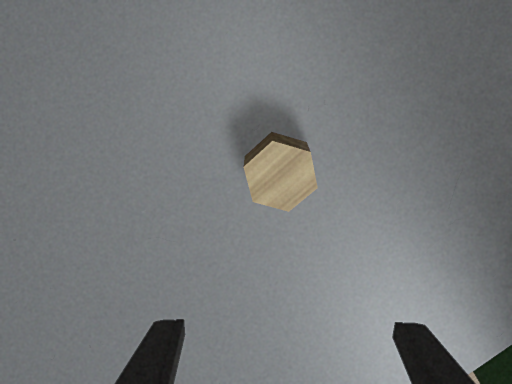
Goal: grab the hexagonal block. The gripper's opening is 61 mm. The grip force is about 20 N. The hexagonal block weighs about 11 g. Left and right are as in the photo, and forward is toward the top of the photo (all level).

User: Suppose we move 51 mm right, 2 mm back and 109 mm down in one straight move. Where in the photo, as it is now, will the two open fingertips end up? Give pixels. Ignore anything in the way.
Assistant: [313, 188] and [426, 190]

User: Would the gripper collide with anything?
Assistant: Yes
